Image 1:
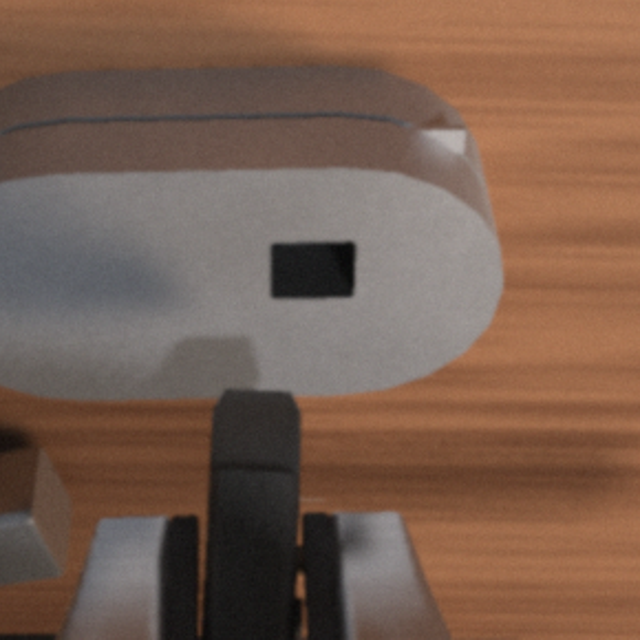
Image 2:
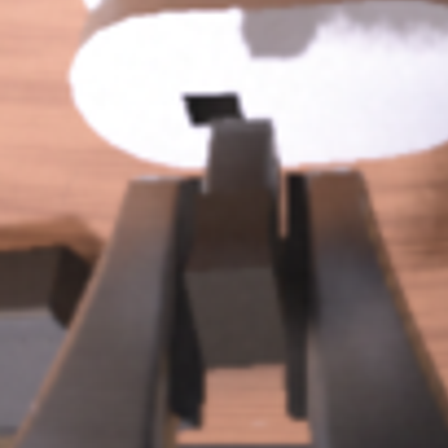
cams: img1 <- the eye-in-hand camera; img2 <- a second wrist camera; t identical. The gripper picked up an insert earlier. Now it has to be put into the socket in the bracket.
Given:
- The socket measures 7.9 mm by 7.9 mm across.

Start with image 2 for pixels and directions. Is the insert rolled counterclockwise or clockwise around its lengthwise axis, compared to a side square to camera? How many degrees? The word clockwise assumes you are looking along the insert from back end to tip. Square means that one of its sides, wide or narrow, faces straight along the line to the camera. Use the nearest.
Hard to tell from this view: somewhere between 8 degrees clockwise and 22 degrees counterclockwise. I'd look again from closer, or from another side.
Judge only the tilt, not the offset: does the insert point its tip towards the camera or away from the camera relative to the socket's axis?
away
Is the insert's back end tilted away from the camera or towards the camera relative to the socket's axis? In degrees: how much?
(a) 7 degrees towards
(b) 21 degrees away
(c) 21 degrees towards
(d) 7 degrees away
c
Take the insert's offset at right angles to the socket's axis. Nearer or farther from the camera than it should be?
nearer
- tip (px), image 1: [258, 399]
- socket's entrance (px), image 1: [312, 270]
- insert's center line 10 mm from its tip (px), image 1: [253, 523]
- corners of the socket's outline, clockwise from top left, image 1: [270, 242], [356, 240], [354, 297], [270, 299]
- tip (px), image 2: [245, 137]
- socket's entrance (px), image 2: [213, 110]
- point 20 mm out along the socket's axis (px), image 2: [203, 232]
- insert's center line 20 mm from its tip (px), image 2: [241, 232]
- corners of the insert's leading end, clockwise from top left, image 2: [217, 120], [267, 115], [273, 154], [224, 159]
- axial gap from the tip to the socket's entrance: 9.4 mm
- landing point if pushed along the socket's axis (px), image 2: [248, 82]
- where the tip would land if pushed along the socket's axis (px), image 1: [256, 310]
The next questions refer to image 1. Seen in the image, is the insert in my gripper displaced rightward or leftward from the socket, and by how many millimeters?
Leftward, 5.5 mm
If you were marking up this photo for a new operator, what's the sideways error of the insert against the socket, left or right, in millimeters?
Left, 5.5 mm
